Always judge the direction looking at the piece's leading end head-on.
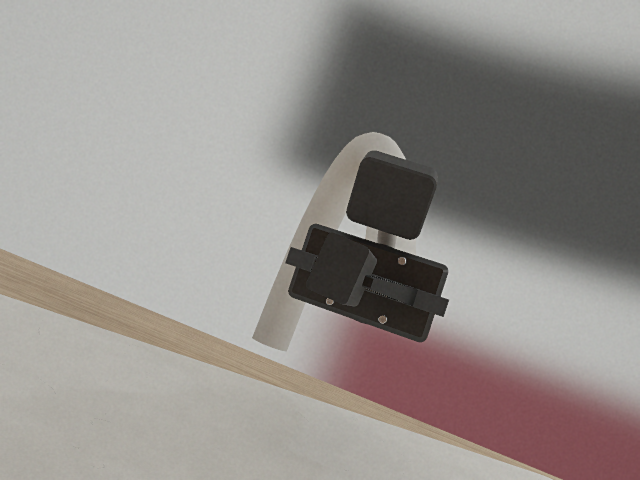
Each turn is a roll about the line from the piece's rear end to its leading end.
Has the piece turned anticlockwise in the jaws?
No
